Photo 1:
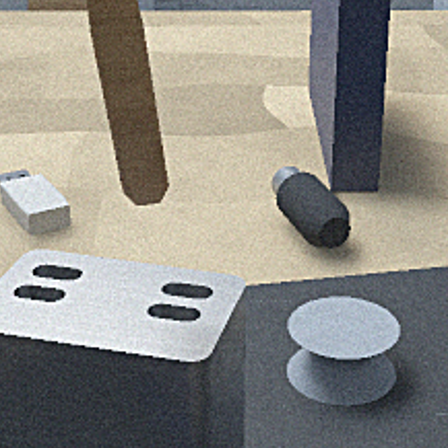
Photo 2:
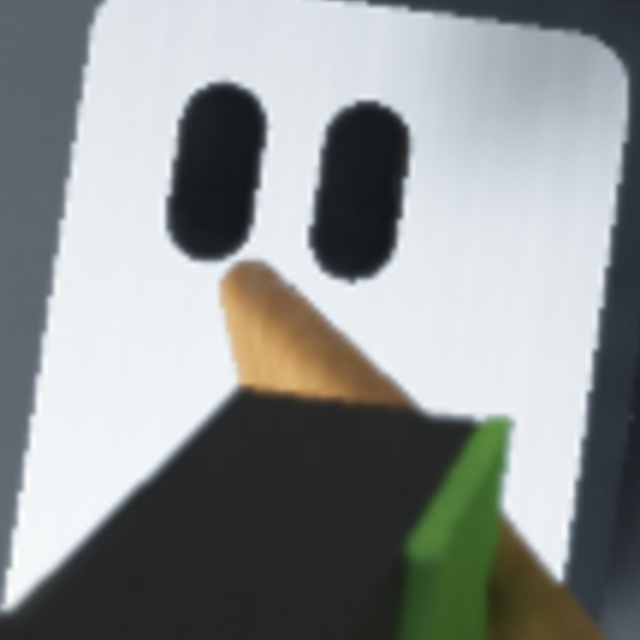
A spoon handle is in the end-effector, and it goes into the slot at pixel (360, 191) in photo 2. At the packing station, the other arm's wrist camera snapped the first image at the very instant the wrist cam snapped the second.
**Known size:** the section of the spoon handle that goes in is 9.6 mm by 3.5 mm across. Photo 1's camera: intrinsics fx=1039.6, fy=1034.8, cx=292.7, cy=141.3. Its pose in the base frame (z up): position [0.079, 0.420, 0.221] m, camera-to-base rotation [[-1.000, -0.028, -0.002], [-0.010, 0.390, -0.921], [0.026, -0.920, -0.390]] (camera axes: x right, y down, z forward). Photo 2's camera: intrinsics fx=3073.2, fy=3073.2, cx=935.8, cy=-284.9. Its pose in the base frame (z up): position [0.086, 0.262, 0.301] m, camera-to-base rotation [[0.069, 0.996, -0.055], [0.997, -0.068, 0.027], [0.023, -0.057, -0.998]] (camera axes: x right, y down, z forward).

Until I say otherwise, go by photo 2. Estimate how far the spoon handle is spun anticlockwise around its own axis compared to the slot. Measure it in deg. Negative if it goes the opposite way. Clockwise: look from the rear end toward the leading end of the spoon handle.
21

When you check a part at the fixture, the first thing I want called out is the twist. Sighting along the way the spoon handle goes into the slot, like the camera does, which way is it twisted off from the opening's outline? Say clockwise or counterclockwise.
counterclockwise

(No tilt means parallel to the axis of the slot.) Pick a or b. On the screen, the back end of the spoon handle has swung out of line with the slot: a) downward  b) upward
a

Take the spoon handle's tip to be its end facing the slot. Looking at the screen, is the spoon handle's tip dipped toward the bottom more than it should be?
No

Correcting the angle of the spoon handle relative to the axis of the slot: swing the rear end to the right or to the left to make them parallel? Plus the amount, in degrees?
left, 20°

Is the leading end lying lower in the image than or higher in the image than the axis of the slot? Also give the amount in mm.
lower, 5.3 mm

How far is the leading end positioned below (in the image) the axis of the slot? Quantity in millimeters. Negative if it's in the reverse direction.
5.3

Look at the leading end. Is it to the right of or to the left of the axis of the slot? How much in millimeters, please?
left, 1.9 mm

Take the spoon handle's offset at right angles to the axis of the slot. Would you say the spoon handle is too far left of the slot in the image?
Yes

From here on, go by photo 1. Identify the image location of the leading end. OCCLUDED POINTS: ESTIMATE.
(148, 201)

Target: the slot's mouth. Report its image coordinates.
(173, 312)

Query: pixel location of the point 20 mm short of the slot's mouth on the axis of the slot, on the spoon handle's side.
(172, 230)

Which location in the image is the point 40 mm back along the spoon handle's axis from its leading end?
(120, 48)

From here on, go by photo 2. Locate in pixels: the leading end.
(251, 330)

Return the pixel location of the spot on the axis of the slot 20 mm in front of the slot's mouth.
(304, 225)

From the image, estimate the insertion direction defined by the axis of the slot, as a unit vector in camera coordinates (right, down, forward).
[-0.02, 0.06, 1.00]

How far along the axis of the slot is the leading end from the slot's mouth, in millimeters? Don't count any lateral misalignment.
25.6 mm

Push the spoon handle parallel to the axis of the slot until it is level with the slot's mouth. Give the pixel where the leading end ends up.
(330, 274)

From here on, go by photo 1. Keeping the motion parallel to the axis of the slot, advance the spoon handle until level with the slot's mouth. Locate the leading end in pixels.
(151, 306)

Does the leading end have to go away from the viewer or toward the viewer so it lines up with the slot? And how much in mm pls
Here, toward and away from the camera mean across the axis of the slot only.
toward, 2.9 mm

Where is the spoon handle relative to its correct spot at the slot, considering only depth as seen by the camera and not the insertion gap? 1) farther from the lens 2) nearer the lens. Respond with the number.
1
